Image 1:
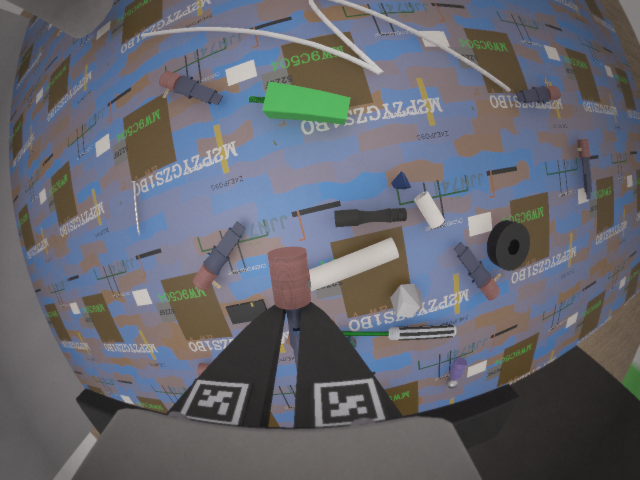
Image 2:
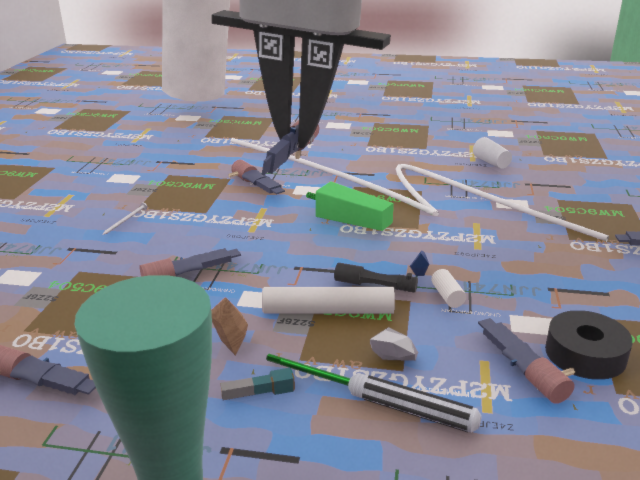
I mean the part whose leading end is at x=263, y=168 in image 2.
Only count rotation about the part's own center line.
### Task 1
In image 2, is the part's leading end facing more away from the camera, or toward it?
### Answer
toward
